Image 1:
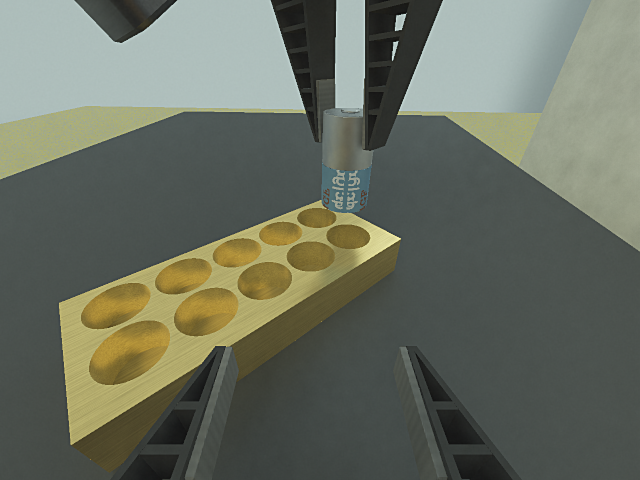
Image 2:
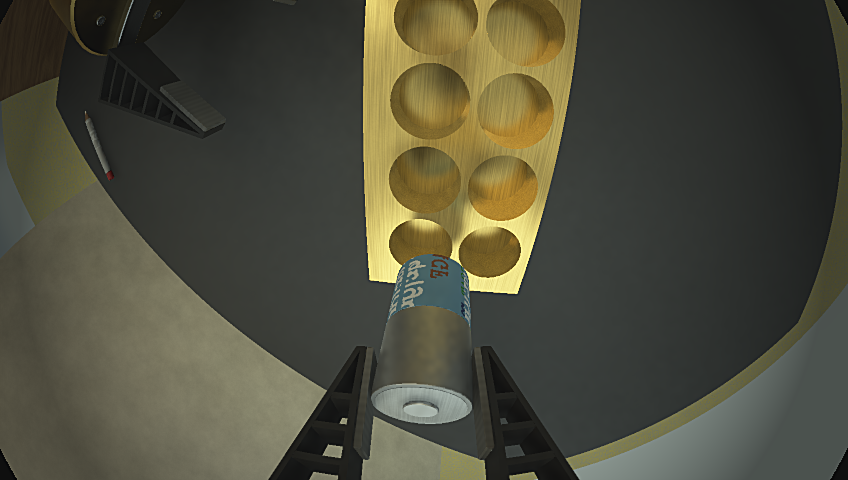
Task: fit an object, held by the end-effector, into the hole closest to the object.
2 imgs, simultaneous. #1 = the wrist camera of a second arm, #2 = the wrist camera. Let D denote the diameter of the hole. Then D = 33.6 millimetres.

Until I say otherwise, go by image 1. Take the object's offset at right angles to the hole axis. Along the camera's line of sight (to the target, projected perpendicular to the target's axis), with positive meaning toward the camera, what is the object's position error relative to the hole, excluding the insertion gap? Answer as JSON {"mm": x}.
{"mm": -7}

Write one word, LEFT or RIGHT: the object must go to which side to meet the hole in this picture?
RIGHT
